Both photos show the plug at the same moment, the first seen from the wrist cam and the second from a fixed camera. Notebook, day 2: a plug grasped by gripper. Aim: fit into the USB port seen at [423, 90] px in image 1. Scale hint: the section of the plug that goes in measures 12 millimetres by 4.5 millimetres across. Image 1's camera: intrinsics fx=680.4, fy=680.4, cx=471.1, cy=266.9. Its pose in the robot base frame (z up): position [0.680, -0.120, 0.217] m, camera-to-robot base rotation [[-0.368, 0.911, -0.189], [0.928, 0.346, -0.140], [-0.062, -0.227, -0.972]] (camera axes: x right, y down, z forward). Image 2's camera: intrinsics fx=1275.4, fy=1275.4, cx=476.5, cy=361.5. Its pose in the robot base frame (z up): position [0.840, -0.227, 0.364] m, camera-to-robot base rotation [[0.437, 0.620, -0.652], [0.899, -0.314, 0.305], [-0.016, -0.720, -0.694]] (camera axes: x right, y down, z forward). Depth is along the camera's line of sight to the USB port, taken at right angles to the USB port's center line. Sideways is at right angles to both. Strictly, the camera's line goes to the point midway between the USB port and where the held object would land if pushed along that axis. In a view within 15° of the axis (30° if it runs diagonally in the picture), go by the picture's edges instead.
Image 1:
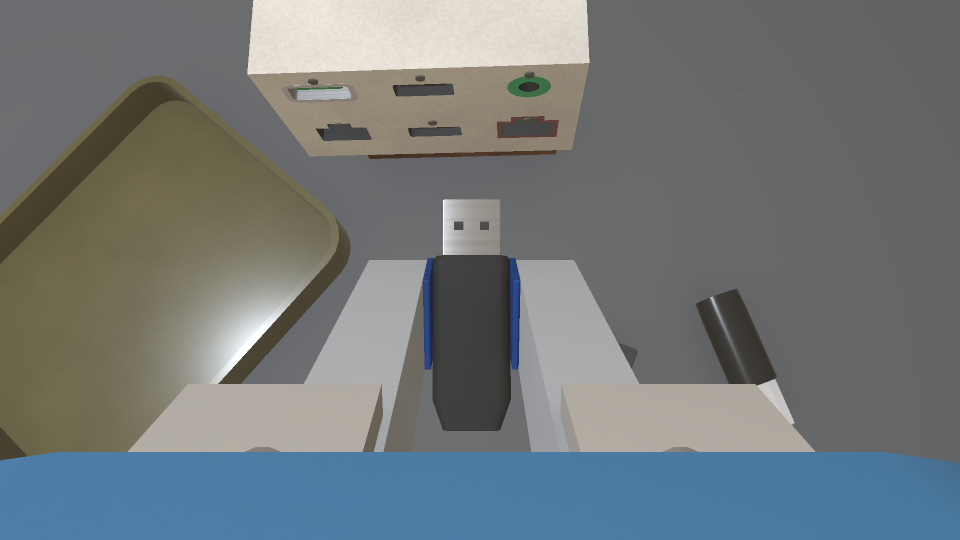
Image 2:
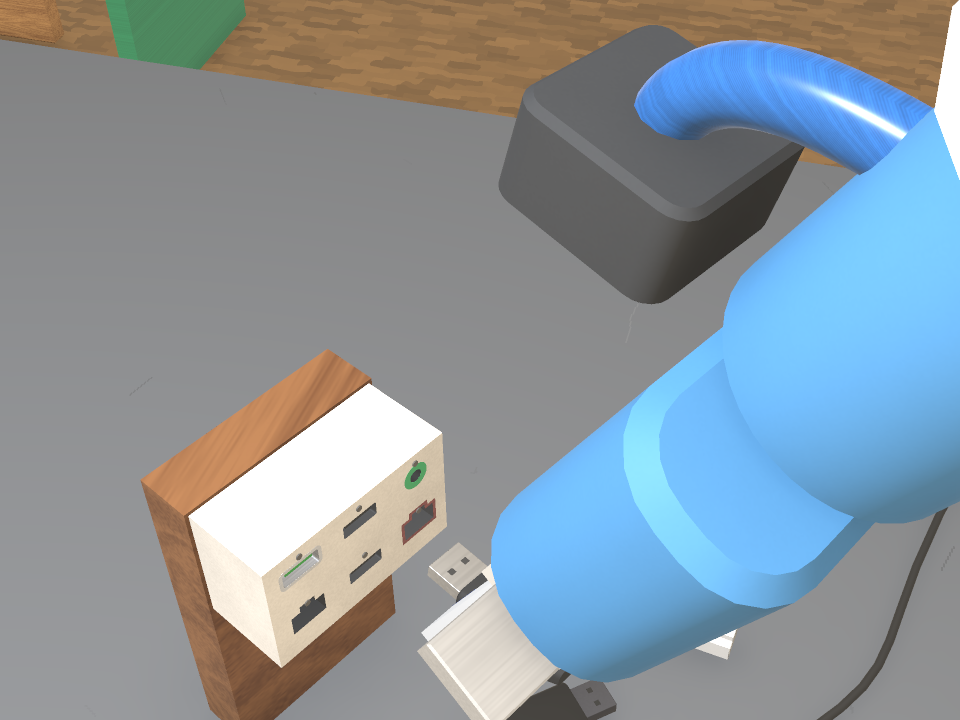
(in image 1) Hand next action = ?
Swing the plug's tail end 7° nearer to the camera, pivoting on its tip. Turn it 4° anticlockwise, as seen from its tail end. Move the plug 10 mm to the left and 6 mm nearer to the camera. Then guide it straight in.
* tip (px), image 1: (471, 200)
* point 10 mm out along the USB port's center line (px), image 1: (422, 134)
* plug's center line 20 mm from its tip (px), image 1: (471, 295)
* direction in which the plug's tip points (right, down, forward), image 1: [0.00, -0.99, 0.11]
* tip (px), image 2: (442, 558)
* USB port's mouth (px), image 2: (360, 520)
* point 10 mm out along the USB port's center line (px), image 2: (385, 539)
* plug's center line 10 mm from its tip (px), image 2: (469, 580)
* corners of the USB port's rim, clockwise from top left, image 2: (342, 528), (375, 501), (376, 513), (344, 539)
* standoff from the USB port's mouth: 22 mm
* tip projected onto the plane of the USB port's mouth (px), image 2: (386, 516)
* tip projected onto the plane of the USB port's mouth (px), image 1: (471, 104)
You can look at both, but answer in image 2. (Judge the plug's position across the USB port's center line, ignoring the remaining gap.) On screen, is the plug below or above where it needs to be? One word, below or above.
above
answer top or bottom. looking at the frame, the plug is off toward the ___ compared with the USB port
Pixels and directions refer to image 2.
top
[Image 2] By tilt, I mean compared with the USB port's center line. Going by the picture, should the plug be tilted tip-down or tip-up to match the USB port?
tip-down
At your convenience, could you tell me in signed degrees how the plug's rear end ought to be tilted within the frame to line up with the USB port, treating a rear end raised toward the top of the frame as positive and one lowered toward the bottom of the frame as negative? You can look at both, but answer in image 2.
+3°
